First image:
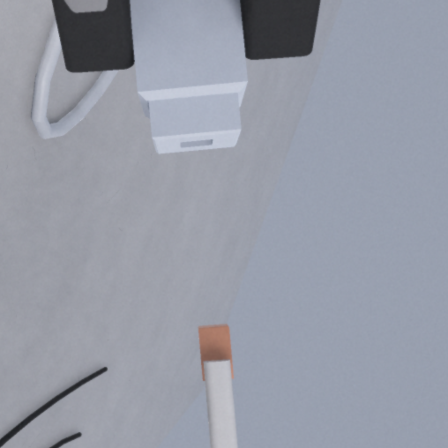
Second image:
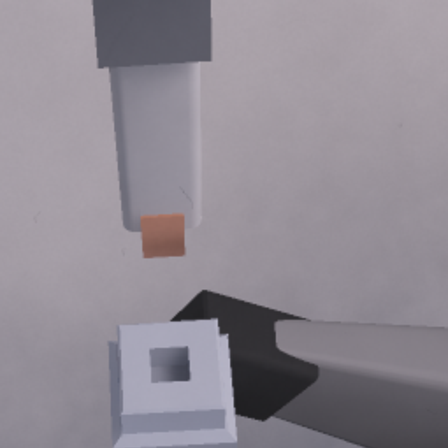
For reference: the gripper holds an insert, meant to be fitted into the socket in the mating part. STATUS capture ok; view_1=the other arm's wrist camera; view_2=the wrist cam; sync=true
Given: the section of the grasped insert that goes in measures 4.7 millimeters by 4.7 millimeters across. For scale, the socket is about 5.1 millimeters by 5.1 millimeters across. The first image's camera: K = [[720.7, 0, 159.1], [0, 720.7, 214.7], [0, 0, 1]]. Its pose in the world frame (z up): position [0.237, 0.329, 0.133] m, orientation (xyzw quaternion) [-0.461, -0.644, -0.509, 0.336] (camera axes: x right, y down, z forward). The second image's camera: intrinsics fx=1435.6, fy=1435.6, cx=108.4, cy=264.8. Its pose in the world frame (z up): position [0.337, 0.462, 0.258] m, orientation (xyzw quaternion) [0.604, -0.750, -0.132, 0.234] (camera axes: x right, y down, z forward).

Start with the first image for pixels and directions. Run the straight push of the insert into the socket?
Yes. It's lined up and straight, so guide it straight in.
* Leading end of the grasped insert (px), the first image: x=213, y=325
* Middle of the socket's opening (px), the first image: x=196, y=143
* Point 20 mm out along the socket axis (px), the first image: x=208, y=268
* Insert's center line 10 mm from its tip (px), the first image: x=218, y=390
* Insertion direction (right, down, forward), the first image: [-0.09, -0.99, 0.08]
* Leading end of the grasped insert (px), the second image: x=163, y=240
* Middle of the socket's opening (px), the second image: x=169, y=364
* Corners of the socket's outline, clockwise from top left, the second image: x=149, y=348, x=188, y=346, x=190, y=380, x=151, y=382
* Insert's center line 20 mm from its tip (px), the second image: x=157, y=130
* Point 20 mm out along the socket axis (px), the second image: x=165, y=282
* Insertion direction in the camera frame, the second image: [0.06, 0.55, 0.84]
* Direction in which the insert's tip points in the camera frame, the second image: [0.06, 0.55, 0.83]
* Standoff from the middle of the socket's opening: 28.9 mm
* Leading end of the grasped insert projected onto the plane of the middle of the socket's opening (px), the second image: x=169, y=364
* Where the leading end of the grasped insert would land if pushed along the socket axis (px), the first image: x=196, y=143

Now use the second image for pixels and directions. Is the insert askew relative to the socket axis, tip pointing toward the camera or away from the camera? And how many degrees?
0°
